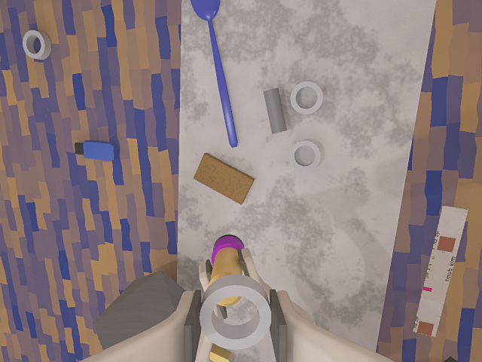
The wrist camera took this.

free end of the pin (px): [226, 290]
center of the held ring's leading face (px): [235, 305]
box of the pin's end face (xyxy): [212, 277, 239, 304]
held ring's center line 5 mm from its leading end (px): [235, 312]
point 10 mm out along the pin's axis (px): [225, 298]
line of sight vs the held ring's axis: 31.7°
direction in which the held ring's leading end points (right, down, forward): [-0.02, -0.20, 0.98]
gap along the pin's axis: 28 mm
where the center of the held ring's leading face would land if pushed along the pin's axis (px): [235, 280]
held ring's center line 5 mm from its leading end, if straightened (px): [235, 310]
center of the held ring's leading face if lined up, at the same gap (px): [224, 316]
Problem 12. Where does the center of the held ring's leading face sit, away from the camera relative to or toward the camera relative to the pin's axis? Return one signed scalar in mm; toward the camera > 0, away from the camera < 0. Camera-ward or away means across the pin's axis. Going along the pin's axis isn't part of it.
5
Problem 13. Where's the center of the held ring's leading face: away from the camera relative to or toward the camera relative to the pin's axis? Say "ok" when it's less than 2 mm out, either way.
toward
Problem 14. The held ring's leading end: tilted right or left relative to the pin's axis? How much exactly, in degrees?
left, 0.8°
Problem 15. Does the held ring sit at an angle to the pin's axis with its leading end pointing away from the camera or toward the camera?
toward
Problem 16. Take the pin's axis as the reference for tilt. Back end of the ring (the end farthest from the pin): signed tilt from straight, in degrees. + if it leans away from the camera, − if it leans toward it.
9.1°
